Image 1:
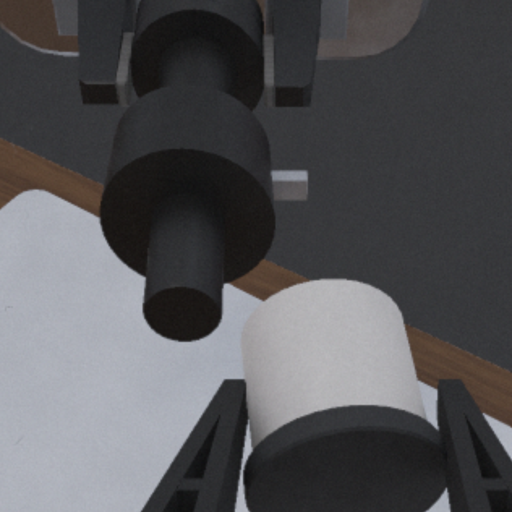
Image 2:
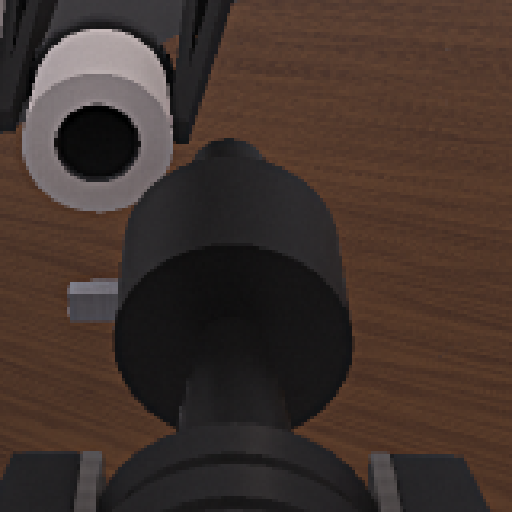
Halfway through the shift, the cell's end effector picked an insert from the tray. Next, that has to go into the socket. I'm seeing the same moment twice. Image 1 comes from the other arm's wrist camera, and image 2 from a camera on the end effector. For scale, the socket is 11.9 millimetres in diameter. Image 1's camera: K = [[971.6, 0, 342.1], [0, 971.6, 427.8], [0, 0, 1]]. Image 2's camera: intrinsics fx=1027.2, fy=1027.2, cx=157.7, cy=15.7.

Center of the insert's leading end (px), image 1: (182, 315)
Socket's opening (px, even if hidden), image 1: (322, 338)
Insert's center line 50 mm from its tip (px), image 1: (195, 119)
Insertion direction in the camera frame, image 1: [0.14, 0.80, -0.58]
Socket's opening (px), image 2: (97, 144)
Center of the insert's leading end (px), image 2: (228, 171)
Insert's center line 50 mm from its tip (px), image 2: (234, 417)
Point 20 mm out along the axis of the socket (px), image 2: (93, 205)
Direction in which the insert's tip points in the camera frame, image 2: [0.05, -0.35, 0.93]
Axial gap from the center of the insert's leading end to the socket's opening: 7.9 mm
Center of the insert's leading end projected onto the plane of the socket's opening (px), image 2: (224, 148)
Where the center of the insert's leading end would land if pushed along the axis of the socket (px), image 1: (185, 356)
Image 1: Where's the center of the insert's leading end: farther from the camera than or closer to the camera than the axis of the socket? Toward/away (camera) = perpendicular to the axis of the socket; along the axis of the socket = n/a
Farther
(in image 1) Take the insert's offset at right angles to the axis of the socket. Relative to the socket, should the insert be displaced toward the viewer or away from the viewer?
Toward the viewer
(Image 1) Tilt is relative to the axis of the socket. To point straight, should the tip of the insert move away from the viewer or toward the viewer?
away
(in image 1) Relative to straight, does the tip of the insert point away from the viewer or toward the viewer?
toward
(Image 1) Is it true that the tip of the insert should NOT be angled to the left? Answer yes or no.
yes
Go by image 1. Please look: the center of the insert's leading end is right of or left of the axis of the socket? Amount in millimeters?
Left, 19.3 mm
